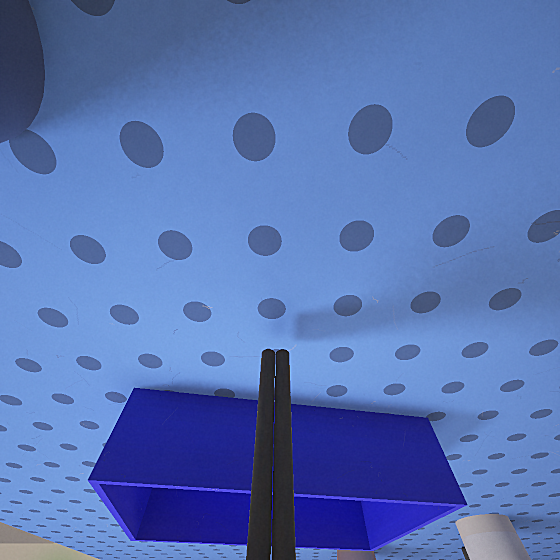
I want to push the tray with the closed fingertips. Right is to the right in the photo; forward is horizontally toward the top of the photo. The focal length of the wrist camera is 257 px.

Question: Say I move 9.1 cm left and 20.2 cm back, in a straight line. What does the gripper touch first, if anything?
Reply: The tray
